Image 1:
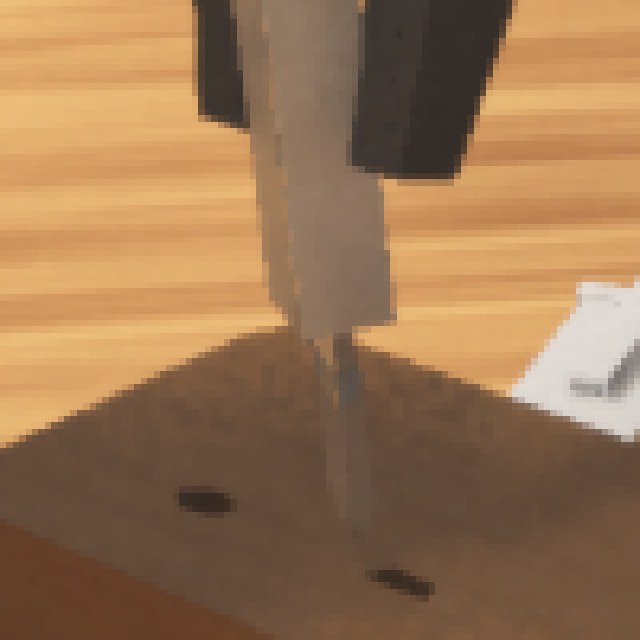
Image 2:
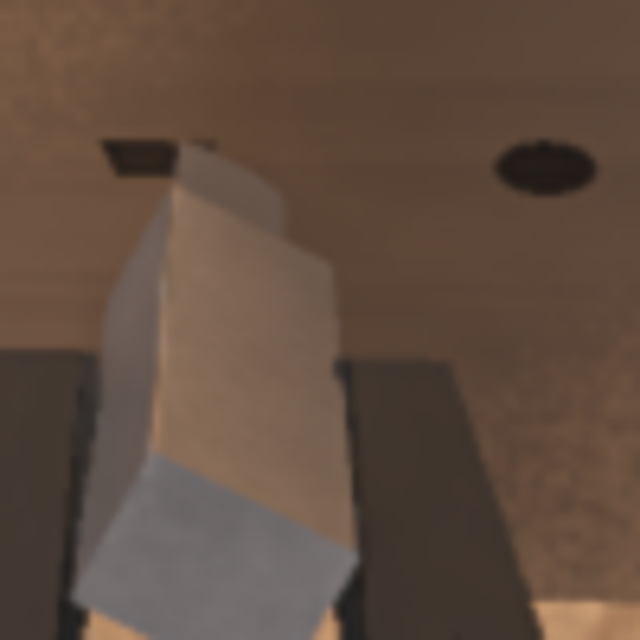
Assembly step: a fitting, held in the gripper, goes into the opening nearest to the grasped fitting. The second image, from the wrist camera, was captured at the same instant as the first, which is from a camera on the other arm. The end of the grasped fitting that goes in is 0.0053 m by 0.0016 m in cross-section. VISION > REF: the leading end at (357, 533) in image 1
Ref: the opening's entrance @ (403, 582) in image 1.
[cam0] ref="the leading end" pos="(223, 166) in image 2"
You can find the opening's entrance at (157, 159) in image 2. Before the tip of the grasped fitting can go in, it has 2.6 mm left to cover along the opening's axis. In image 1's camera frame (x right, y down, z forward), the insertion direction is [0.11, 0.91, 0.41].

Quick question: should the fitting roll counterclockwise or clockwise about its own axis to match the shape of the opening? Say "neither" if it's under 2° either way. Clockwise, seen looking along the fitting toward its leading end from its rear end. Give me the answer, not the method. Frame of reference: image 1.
counterclockwise
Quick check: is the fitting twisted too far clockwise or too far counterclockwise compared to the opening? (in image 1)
clockwise
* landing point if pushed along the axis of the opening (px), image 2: (223, 148)
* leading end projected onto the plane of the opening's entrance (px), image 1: (361, 572)
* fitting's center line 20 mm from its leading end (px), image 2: (219, 334)
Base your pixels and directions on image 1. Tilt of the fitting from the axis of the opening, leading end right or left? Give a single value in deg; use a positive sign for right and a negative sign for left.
0
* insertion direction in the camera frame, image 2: [0.05, -0.14, 0.99]
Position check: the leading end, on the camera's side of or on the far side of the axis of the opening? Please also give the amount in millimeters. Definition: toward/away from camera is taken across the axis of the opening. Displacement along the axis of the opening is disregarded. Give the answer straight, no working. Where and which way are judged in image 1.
far side, 2.0 mm
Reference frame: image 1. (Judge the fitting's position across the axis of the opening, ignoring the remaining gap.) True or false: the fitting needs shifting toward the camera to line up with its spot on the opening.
True
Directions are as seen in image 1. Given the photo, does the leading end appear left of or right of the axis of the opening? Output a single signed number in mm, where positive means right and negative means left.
-2.4
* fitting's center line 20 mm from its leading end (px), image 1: (322, 225)
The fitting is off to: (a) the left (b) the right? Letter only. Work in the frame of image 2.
b
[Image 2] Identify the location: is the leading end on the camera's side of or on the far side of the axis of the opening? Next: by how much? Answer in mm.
camera's side, 0.7 mm
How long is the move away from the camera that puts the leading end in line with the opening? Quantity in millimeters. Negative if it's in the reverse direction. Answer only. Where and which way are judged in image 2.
0.7
